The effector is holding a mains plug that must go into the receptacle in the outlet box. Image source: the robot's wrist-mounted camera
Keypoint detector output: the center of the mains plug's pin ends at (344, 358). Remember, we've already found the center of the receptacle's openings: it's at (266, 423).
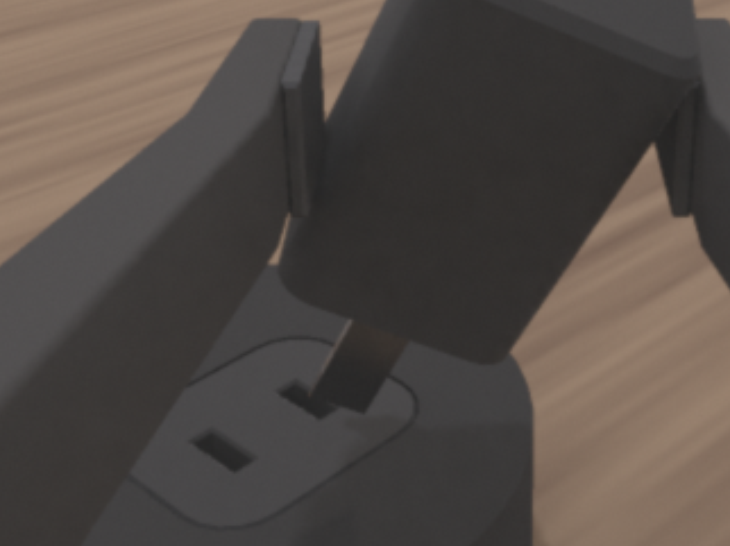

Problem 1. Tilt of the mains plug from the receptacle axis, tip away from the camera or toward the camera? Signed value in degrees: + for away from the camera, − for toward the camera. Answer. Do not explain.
17

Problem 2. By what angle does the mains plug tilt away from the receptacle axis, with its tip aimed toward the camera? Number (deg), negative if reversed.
-17

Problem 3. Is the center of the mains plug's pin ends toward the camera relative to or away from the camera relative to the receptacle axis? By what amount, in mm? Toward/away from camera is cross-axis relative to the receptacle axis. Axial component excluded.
toward, 4.9 mm

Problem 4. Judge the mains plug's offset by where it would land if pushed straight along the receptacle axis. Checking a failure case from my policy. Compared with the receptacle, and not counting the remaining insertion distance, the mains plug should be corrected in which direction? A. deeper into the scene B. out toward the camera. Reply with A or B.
A

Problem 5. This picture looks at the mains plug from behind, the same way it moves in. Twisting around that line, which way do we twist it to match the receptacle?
Clockwise.

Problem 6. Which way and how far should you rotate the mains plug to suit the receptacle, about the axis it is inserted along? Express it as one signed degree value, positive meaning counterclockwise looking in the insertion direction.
-42°

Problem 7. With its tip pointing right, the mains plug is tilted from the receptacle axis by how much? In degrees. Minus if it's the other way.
-22

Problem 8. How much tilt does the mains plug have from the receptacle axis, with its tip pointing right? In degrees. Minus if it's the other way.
-22
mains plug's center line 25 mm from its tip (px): (433, 205)
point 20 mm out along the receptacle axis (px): (254, 276)
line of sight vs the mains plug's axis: 44°
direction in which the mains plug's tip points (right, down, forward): [-0.42, 0.73, 0.54]
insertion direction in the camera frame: [0.00, 0.92, 0.40]
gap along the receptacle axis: 11.4 mm
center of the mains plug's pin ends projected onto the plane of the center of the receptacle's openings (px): (348, 441)
